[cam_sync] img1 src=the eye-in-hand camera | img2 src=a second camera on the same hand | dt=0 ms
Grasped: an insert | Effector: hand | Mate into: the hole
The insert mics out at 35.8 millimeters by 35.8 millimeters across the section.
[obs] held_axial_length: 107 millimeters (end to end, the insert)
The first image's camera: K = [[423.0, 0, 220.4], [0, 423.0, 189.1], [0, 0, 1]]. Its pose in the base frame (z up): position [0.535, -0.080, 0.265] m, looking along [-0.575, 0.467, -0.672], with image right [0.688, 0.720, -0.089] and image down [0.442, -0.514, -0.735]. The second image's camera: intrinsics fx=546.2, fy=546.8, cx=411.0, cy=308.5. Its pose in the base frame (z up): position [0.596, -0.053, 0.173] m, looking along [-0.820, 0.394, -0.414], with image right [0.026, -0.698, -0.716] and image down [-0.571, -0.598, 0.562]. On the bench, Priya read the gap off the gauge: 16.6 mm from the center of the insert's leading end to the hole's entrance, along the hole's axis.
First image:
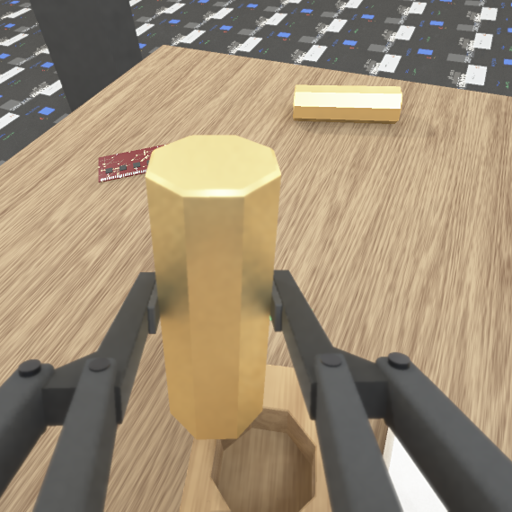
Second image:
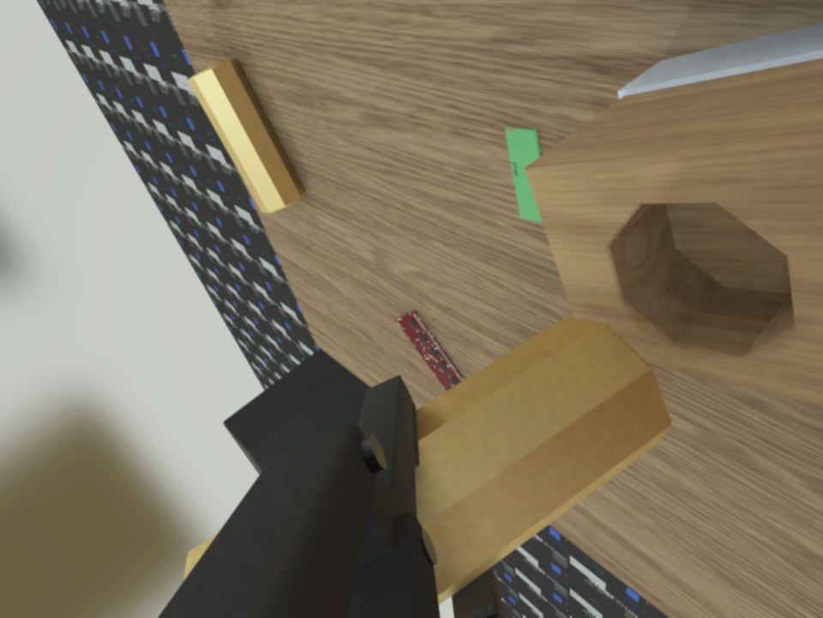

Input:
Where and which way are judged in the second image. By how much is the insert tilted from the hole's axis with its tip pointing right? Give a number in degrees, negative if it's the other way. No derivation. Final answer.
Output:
11
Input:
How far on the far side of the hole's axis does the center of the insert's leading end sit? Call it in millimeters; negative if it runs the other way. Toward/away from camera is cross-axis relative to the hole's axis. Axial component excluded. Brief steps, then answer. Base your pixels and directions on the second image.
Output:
The second image: tip at (612, 378), hole at (691, 282)
The first image: tip at (216, 395), hole at (263, 461)
Let g be the gap along the axis, d the offset away from the second image's camera, and s the offset to the right in the second image
s ≈ 1.5 mm
In the second image it looks 30.0 mm out along the axis: 0.7 g + 0.72 d - 0.01 s = 30.0
In the first image it looks -17.3 mm across the axis (right is positive): -0.63 d - 0.78 s = -17.3
Solving: g = 16.5 mm, d = 25.6 mm
Answer: 25.6
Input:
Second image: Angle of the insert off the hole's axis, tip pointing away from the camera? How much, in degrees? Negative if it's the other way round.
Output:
-6
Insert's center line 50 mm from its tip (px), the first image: (215, 306)
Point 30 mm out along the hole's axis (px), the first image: (261, 434)
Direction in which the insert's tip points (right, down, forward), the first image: [0.00, 0.86, 0.51]
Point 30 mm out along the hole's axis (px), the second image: (618, 361)
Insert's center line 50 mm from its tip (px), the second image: (451, 487)
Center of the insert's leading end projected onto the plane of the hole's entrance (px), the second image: (647, 340)
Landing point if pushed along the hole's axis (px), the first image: (219, 411)
